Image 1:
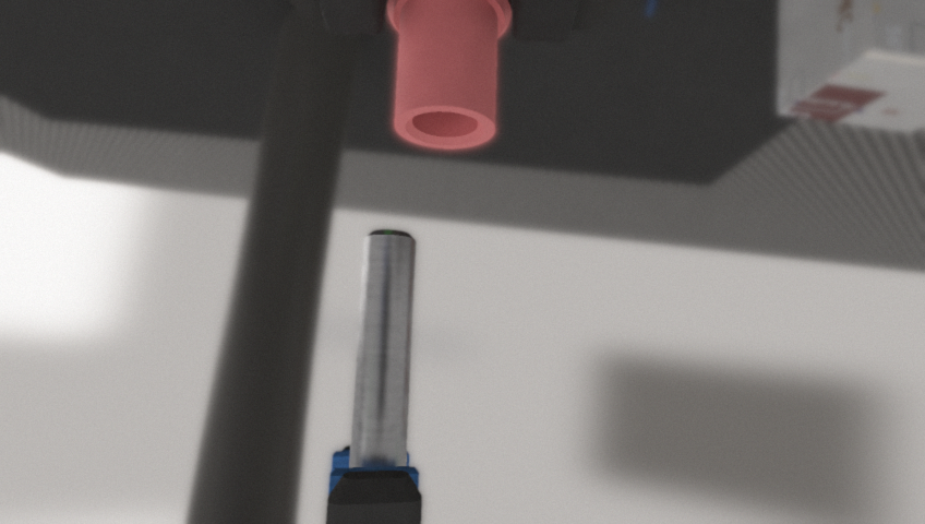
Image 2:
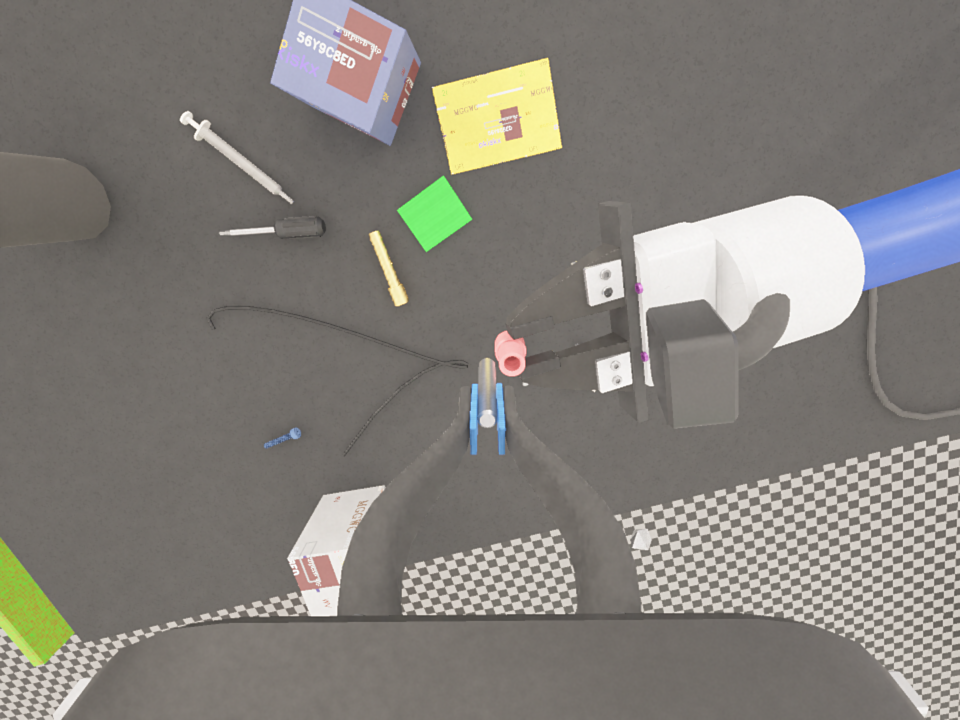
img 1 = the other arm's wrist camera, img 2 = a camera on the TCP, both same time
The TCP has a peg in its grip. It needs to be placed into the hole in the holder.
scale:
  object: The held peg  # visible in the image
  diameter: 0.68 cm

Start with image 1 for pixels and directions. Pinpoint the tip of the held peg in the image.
(391, 233)
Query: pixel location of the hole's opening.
(444, 129)
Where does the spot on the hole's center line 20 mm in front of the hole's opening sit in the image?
(437, 310)
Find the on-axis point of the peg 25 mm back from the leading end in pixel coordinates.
(379, 437)
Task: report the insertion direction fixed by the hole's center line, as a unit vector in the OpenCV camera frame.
[0.03, -0.99, 0.16]
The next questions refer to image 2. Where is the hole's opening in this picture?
(512, 364)
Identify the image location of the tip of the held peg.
(486, 364)
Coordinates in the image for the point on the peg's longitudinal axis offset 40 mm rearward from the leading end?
(487, 415)
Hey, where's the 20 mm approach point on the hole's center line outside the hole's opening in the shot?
(515, 385)
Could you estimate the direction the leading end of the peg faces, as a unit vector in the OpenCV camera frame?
[0.00, -0.41, 0.91]
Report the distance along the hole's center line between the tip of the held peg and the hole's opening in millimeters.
10 mm
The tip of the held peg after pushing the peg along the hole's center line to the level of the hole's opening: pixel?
(486, 355)
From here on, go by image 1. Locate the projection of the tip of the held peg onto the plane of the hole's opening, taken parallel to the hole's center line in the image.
(395, 159)
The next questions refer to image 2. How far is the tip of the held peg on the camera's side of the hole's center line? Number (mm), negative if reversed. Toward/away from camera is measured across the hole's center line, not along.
+5
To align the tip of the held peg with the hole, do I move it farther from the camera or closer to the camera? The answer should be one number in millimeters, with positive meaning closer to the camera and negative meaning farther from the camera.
-5
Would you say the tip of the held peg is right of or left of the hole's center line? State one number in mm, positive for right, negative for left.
-11
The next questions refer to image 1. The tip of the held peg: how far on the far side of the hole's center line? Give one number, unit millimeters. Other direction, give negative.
+10
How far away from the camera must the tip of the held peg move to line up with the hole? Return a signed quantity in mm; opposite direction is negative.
-10
